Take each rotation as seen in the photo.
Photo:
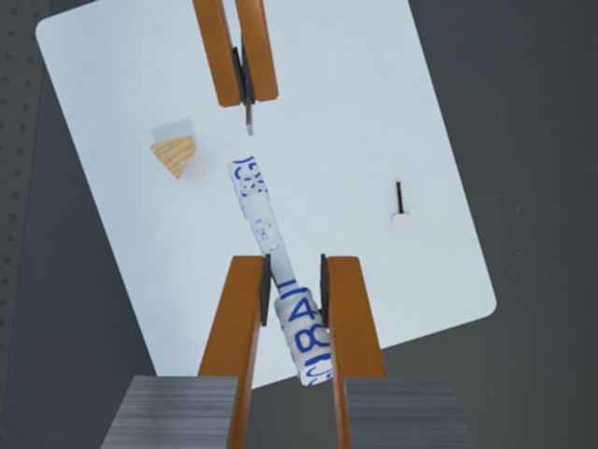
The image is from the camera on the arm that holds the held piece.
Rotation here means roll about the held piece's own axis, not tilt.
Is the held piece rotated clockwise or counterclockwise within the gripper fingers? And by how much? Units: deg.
counterclockwise, 4 degrees
